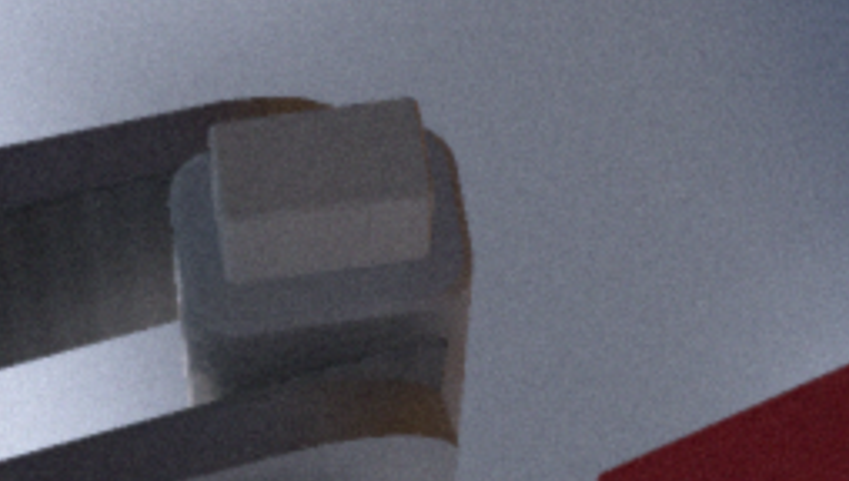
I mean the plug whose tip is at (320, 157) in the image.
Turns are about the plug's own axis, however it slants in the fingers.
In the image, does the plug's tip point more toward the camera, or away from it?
Toward
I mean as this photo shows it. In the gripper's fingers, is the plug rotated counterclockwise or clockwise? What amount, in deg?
8° clockwise
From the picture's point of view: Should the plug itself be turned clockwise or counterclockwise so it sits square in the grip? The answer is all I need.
Counterclockwise
